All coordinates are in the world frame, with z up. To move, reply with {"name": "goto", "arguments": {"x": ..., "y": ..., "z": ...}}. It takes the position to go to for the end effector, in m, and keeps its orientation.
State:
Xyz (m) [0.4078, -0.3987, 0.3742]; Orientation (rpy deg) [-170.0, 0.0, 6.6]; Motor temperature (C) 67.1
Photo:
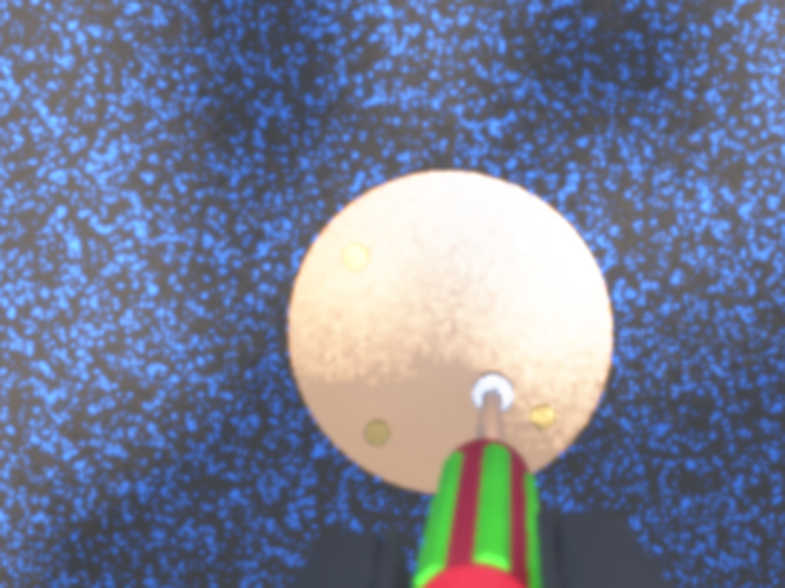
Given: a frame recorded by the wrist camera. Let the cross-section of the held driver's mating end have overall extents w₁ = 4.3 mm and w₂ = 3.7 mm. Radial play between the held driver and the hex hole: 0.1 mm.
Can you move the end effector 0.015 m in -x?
{"name": "goto", "arguments": {"x": 0.3928, "y": -0.3987, "z": 0.3742}}
